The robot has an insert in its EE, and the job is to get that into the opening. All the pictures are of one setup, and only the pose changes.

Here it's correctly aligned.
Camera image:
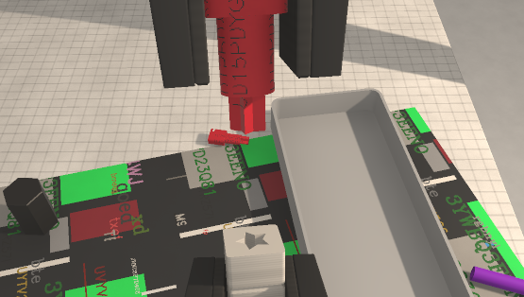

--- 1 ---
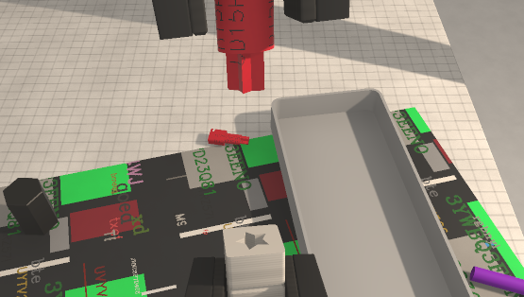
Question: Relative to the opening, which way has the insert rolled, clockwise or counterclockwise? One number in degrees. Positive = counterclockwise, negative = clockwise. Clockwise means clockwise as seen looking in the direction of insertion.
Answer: -1

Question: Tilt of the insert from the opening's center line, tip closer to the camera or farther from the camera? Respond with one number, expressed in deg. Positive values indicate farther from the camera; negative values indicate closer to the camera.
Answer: 2

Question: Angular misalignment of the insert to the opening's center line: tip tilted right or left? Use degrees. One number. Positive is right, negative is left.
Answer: 0

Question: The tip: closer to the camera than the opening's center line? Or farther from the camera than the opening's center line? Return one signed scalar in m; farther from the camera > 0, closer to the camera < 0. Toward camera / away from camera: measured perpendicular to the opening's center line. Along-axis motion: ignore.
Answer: 0.0000

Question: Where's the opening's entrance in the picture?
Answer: (252, 240)

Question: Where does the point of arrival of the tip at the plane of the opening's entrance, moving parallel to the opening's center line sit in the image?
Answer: (252, 240)

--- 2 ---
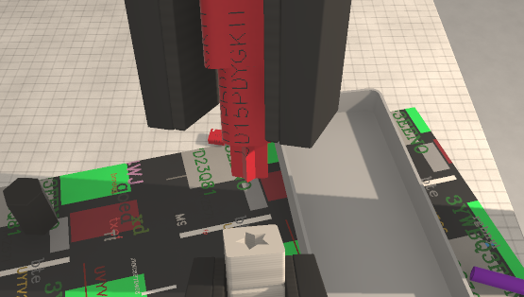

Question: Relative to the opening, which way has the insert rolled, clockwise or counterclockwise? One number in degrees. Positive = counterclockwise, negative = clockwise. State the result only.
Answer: 0

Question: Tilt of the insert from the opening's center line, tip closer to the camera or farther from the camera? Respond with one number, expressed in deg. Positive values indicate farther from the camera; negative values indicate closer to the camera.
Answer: 0

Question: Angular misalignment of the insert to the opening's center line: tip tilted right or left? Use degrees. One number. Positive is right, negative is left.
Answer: 0

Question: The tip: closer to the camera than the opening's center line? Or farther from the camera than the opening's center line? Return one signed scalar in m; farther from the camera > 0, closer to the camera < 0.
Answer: -0.0065

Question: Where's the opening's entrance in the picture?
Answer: (252, 240)

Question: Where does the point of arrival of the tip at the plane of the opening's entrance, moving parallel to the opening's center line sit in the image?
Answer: (253, 256)

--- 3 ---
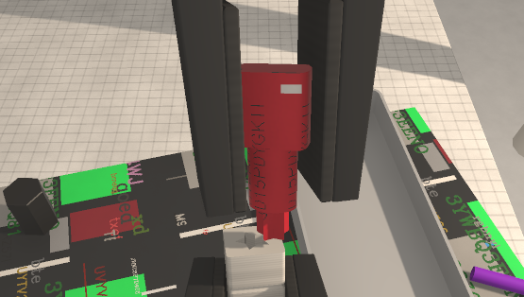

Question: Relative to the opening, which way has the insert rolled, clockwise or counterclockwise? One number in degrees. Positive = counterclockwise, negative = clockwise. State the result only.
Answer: -24

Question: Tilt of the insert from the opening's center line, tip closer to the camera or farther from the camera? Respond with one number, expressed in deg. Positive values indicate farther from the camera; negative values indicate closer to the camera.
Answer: 0

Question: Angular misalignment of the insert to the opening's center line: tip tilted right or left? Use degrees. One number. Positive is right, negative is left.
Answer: 0

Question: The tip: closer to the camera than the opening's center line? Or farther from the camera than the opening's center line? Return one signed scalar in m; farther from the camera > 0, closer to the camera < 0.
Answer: -0.0006

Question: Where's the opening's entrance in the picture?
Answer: (252, 240)

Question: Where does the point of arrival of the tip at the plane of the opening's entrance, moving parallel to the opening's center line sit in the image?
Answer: (273, 241)

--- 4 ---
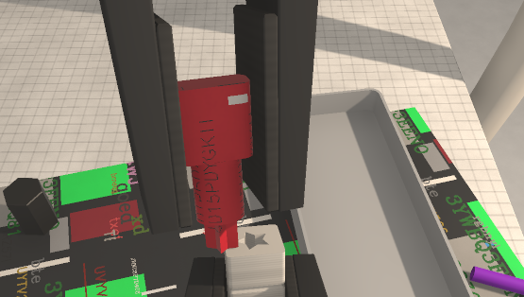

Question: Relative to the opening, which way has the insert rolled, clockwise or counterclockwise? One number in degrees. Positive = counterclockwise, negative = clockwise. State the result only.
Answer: 8

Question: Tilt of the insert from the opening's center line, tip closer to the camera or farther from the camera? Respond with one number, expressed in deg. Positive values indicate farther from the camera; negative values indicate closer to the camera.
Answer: 1

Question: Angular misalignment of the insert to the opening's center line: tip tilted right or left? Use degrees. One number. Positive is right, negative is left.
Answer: 1

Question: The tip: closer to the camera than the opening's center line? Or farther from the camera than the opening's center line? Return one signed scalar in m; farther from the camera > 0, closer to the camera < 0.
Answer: -0.0016

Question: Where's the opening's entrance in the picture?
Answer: (252, 240)

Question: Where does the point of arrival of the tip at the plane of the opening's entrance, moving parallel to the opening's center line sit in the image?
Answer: (223, 245)

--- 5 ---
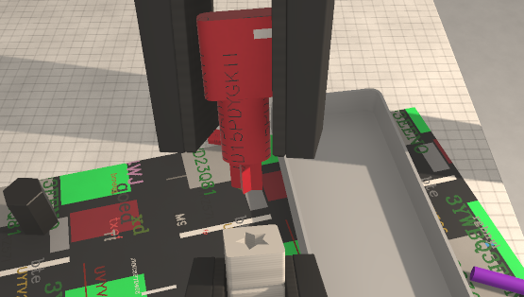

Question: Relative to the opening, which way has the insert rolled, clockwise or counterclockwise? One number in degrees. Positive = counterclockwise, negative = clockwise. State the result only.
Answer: -6

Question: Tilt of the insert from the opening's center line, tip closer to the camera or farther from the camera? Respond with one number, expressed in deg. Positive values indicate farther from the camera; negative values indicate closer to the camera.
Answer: 5

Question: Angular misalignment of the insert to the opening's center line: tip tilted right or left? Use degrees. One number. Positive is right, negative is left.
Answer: 1

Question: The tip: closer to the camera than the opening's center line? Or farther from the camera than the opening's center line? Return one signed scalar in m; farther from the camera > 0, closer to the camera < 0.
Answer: 0.0044

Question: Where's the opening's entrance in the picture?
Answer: (252, 240)

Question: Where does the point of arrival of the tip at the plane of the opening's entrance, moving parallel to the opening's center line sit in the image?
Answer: (250, 230)

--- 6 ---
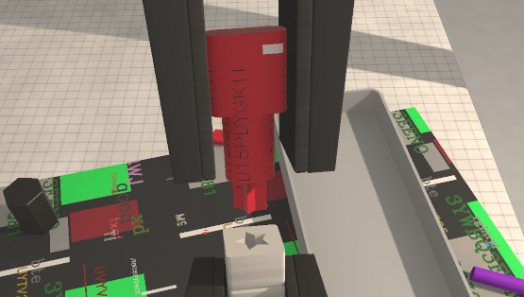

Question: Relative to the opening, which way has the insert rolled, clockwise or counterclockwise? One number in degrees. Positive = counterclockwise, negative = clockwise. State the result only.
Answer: 0

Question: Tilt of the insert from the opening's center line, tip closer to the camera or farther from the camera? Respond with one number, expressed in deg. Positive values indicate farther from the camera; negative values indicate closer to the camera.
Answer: 0

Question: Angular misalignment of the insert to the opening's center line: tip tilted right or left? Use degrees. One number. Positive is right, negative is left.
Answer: 0

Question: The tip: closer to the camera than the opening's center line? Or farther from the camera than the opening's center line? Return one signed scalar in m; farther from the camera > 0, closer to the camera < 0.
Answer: -0.0001

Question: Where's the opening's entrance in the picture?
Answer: (252, 240)

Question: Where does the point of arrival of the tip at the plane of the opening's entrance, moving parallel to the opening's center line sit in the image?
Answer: (252, 240)

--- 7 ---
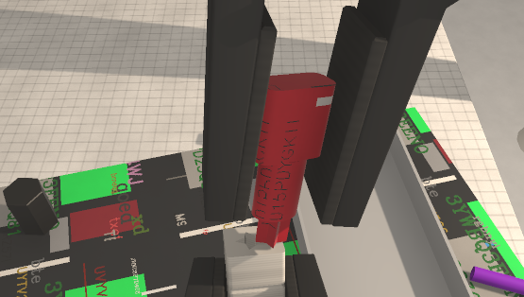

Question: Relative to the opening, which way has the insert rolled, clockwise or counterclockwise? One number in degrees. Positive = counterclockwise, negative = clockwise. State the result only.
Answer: 22

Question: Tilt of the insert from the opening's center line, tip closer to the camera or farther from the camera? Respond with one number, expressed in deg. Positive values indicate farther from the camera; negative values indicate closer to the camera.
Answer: 6

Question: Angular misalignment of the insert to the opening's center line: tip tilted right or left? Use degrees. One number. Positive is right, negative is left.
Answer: -8

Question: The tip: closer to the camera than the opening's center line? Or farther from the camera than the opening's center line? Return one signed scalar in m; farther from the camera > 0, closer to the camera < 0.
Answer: -0.0007

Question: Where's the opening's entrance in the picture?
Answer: (252, 240)

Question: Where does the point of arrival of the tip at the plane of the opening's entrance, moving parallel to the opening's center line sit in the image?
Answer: (269, 241)
